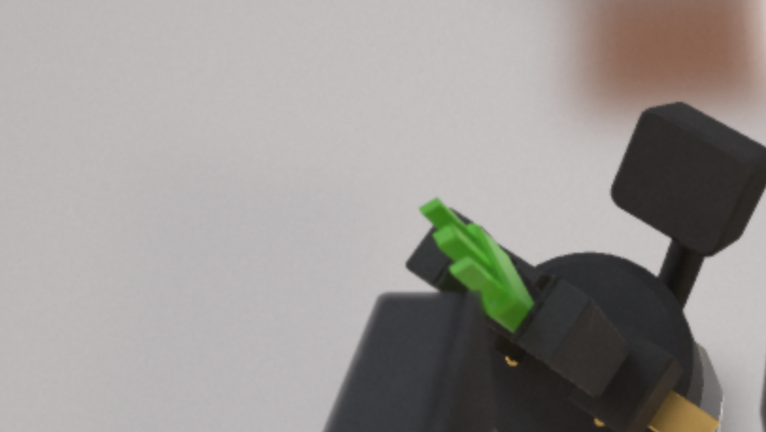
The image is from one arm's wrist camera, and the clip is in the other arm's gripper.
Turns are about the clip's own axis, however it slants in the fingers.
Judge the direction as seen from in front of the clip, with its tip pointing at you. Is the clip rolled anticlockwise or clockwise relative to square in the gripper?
clockwise
